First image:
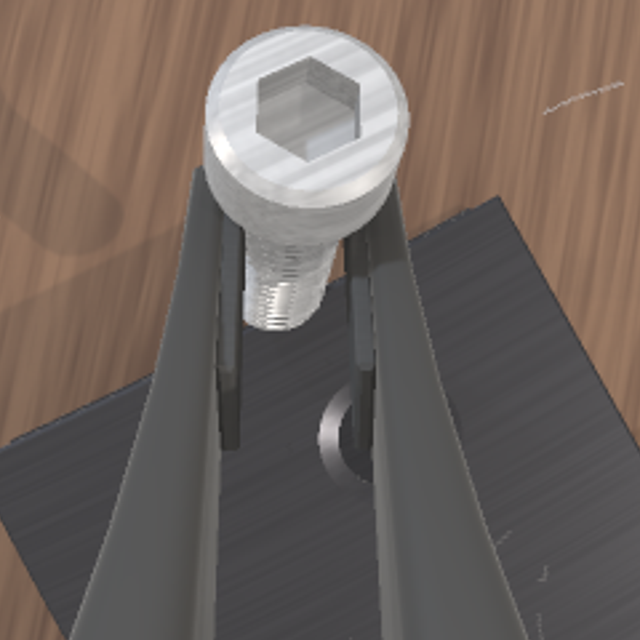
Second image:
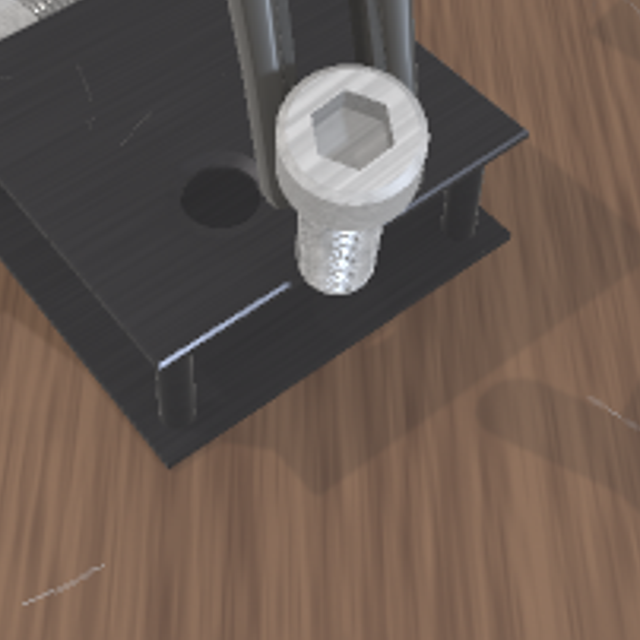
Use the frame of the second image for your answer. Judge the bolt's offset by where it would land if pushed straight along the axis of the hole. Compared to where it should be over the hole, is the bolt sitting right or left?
right

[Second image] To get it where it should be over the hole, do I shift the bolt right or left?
left

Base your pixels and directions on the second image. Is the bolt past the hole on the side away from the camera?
No

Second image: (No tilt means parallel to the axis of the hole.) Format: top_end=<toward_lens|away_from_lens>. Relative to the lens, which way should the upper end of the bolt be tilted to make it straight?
top_end=away_from_lens
